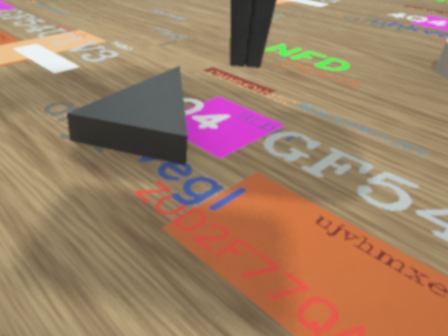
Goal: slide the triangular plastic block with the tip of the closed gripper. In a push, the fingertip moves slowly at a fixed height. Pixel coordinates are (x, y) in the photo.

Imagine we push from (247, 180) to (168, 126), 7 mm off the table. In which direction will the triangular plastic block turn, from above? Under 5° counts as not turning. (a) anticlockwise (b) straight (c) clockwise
c
